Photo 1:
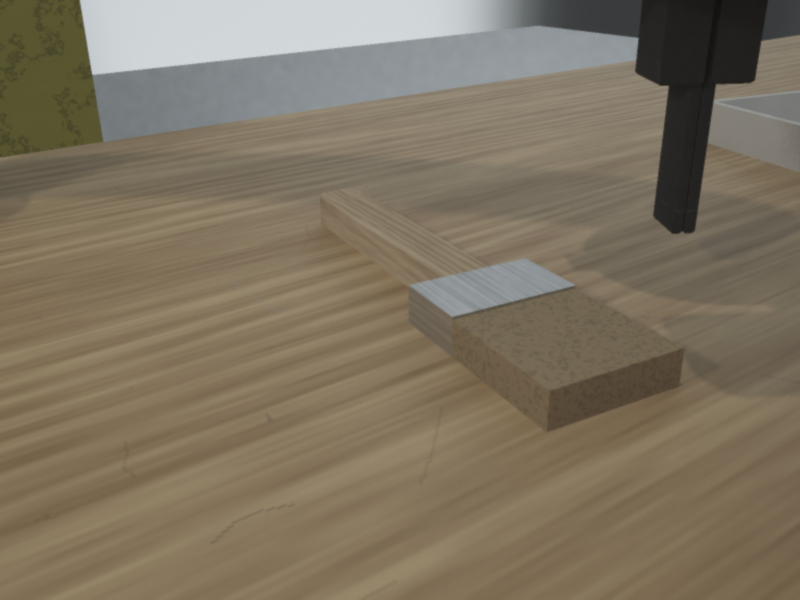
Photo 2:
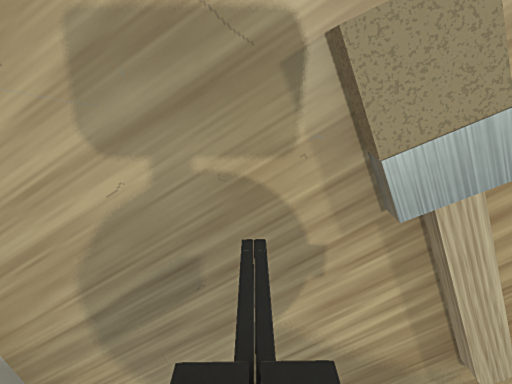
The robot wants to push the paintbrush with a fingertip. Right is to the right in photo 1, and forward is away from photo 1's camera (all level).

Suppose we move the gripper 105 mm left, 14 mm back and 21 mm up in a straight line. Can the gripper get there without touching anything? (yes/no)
yes
